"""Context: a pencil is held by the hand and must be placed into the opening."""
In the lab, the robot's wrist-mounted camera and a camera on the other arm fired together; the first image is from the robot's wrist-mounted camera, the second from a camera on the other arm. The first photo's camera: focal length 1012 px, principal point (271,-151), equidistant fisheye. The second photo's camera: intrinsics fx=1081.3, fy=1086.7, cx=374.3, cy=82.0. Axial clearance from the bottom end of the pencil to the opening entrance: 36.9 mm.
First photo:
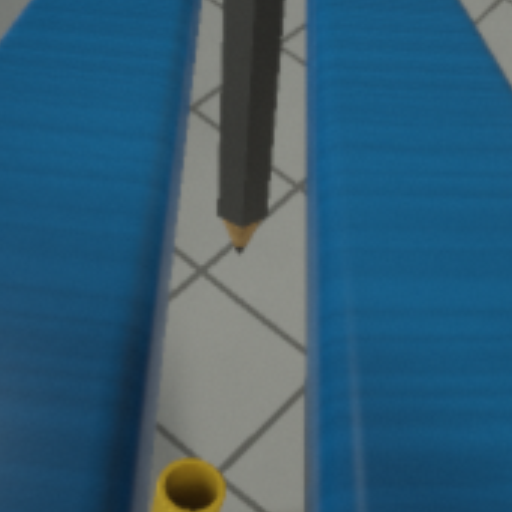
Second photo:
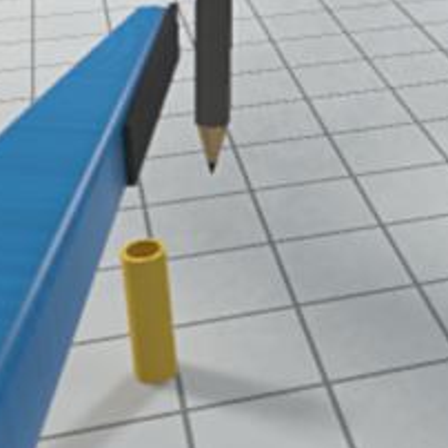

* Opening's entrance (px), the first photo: (191,487)
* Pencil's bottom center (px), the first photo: (239,252)
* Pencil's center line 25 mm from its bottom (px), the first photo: (244,169)
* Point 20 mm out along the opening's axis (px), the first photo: (202,450)
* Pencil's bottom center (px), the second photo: (211,172)
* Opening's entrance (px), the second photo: (142,249)
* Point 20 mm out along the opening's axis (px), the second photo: (136,189)
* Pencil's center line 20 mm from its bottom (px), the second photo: (212,102)
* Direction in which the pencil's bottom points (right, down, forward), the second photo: [-0.06, 0.95, 0.31]
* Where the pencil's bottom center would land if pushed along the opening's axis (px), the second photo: (221,290)
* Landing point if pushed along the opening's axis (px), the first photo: (217,343)
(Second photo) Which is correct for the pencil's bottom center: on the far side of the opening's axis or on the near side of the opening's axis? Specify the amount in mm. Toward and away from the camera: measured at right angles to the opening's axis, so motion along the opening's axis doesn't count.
28.0 mm to the near side
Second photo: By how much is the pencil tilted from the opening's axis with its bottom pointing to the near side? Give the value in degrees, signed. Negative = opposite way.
3.3
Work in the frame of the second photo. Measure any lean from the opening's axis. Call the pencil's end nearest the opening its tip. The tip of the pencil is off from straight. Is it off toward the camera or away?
toward
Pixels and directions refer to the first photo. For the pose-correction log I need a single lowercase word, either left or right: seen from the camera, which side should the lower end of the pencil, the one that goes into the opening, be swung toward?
left
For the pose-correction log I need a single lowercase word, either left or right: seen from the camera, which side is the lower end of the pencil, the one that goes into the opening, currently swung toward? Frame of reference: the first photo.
right
